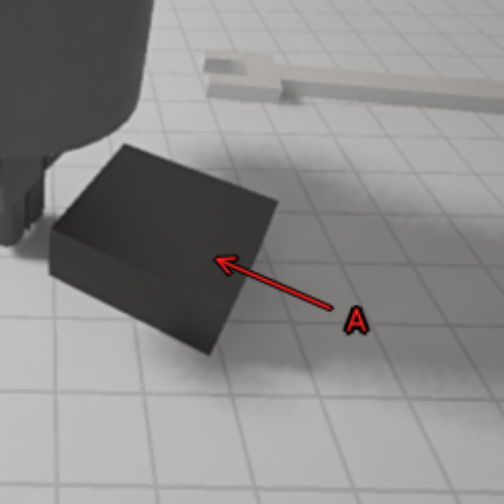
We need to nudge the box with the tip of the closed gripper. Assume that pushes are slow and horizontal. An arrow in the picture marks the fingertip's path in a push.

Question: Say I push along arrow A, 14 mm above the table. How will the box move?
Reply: It slides along with almost no turn.
